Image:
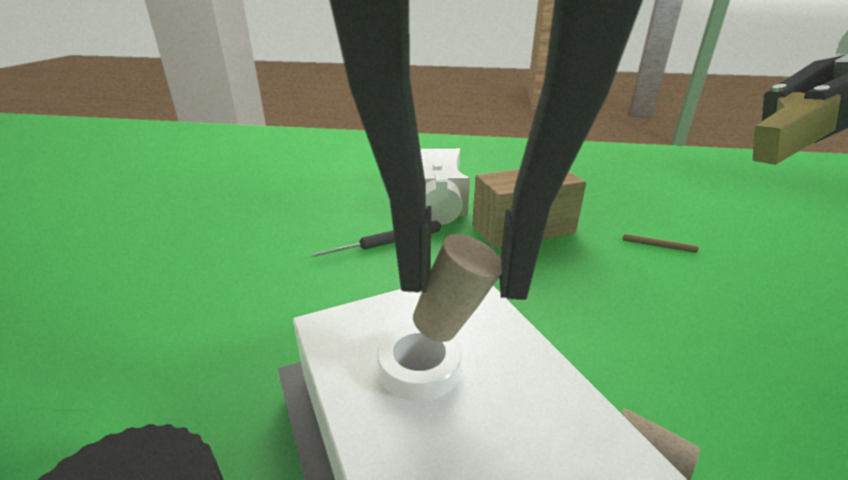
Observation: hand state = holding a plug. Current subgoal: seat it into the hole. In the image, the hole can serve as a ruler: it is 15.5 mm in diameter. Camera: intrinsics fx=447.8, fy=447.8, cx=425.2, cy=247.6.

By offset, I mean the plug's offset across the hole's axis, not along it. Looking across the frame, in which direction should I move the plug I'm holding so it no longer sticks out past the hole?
To the left.

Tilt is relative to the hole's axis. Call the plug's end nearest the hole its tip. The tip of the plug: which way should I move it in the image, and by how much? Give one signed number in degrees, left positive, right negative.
-22°

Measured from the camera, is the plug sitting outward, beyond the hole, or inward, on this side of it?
Inward

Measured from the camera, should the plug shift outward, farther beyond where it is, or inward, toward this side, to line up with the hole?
Outward

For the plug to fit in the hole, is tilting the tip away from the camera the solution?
No

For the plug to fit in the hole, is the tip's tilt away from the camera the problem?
Yes
